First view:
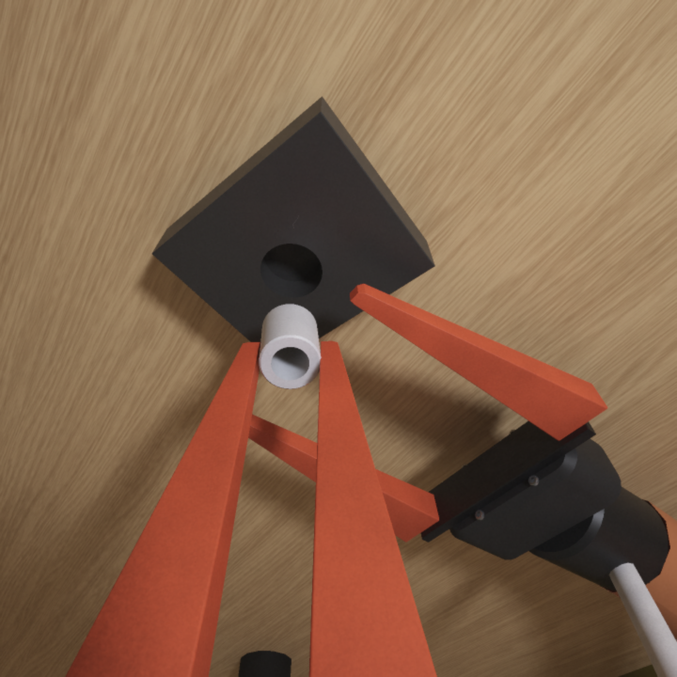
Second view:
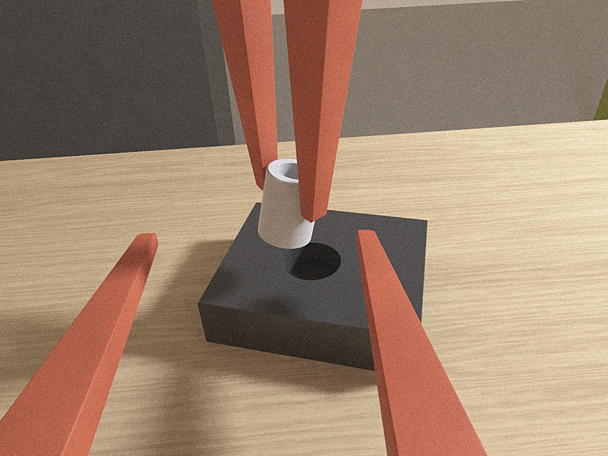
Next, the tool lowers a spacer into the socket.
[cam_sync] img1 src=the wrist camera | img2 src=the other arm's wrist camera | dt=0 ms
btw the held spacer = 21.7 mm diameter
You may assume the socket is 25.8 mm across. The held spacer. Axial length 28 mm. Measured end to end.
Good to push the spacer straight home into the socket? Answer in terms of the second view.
Not yet. Tilt the spacer's rear end 12° to the left and 3° toward the viewer, pivoting on its leading end. Shift the spacer 10.8 mm to the right and 8.0 mm away from the viewer. Then guide it straight in.
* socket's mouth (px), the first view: (291, 271)
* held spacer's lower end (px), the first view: (289, 329)
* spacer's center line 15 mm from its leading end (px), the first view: (290, 346)
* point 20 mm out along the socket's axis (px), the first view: (288, 298)
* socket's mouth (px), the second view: (311, 260)
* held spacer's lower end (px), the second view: (284, 232)
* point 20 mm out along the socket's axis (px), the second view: (310, 223)
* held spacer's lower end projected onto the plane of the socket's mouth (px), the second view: (287, 273)
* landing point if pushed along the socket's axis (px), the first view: (293, 298)

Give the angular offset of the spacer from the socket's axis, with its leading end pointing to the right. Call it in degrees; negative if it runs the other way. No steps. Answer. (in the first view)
-3

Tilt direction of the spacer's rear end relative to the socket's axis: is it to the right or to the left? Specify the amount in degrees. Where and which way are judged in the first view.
3° right
